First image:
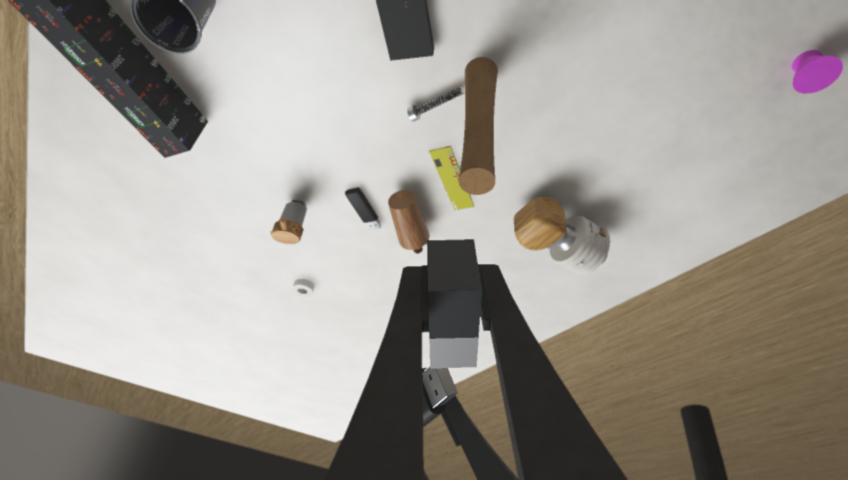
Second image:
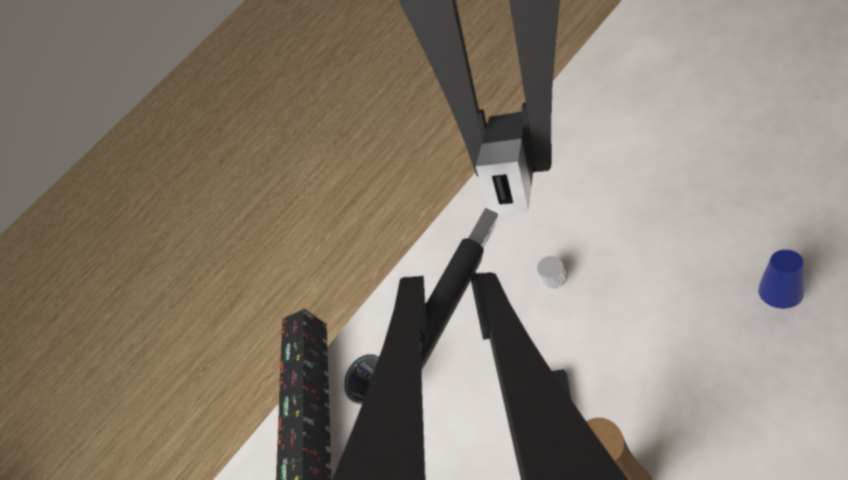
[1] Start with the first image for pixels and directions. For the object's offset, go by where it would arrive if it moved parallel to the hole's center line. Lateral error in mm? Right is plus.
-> -2 mm
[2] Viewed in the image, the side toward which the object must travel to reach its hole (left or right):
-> Right
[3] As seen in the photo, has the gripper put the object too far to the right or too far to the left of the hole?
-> It has put it too far to the left.
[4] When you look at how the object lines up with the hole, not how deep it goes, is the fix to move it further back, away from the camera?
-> Yes
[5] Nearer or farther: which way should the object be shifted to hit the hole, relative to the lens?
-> Farther
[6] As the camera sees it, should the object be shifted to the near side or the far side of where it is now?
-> the far side
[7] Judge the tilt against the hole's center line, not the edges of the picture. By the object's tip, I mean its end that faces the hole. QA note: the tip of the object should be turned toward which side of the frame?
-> Left
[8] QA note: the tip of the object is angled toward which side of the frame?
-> Right
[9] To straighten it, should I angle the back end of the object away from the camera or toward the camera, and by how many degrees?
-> Toward the camera, 14 degrees
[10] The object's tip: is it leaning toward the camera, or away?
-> toward
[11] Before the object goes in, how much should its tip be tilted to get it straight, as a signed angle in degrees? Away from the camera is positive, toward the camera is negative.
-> +14°
